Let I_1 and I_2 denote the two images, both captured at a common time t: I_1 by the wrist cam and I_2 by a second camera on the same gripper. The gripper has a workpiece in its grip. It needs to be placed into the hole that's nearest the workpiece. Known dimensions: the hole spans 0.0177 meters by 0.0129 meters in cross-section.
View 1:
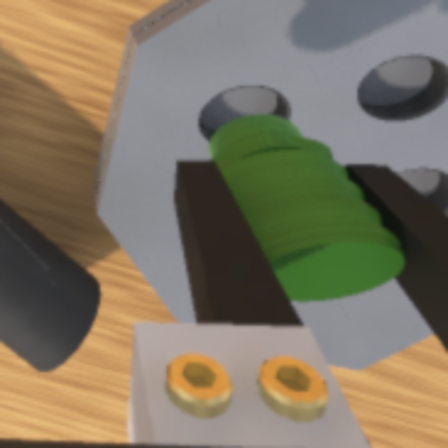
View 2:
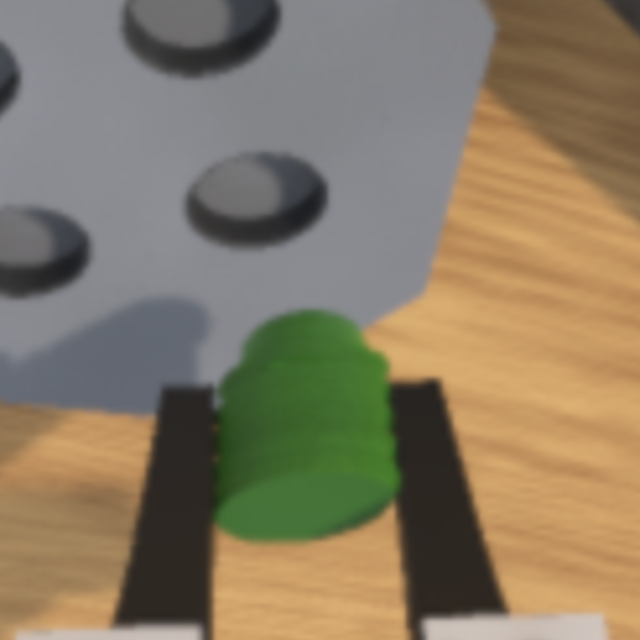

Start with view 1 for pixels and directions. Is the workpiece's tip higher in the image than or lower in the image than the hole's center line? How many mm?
Higher, 6.1 mm
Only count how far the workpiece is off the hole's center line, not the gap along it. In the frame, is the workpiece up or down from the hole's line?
It's up from the line in the frame.
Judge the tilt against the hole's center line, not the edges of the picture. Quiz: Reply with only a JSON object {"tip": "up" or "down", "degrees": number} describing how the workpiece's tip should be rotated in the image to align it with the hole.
{"tip": "down", "degrees": 6}
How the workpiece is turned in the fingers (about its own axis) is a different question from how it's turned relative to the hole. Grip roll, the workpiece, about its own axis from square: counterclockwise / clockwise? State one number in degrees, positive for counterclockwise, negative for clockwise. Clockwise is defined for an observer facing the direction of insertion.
11
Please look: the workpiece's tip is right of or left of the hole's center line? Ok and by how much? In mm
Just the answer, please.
Left, 5.4 mm
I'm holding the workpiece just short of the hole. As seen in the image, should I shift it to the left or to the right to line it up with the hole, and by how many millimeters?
To the right, 5.4 mm
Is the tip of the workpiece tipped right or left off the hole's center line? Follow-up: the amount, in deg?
Left, 1°
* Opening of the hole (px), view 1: (244, 117)
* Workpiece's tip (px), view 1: (252, 140)
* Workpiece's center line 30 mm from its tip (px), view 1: (324, 267)
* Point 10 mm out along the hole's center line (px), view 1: (259, 140)
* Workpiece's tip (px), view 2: (303, 346)
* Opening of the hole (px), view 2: (256, 202)
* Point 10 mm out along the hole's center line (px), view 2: (256, 247)
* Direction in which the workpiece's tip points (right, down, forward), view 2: [-0.03, -0.65, 0.76]
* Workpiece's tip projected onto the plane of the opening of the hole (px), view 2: (298, 240)
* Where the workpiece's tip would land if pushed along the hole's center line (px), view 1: (220, 89)
